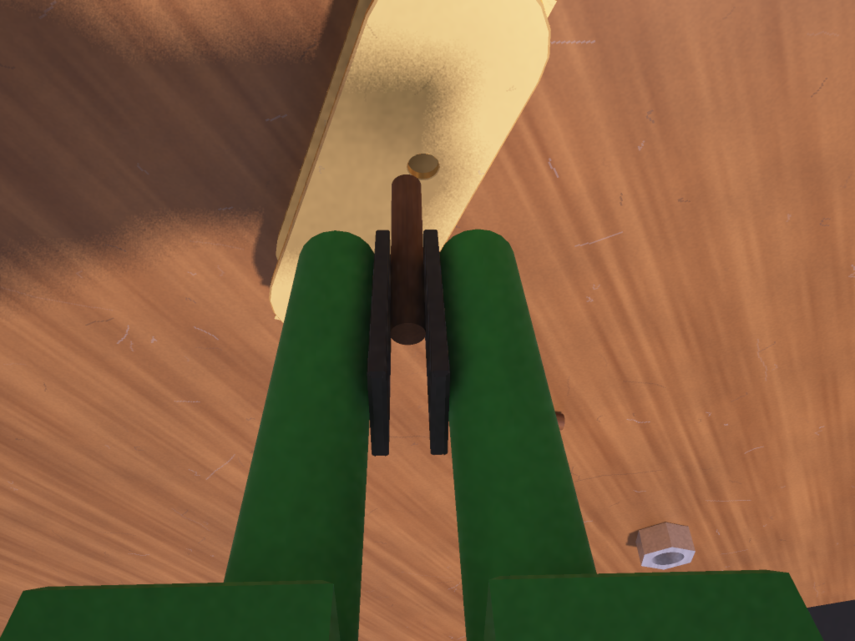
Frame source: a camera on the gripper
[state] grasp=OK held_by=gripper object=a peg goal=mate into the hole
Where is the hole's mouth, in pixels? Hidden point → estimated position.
[423, 167]

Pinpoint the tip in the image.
[406, 186]

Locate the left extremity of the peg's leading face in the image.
[391, 186]

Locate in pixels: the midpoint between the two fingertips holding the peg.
[407, 266]

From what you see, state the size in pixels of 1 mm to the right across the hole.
5.6

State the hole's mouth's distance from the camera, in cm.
13.0 cm

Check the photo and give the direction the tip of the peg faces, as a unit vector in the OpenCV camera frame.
[-0.03, -0.77, 0.64]

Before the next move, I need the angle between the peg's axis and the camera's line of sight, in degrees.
40

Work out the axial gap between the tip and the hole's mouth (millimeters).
8.6

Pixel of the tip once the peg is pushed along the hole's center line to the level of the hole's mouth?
[405, 154]

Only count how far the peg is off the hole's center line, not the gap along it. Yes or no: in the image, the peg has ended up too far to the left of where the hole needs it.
Yes

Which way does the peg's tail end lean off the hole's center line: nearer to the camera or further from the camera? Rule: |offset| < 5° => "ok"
ok

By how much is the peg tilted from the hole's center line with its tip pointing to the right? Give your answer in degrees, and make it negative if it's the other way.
0

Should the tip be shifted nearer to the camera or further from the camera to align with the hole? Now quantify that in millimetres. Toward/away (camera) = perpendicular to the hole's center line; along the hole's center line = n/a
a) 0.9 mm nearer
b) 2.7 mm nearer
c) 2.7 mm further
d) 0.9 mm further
c

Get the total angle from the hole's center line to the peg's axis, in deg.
1
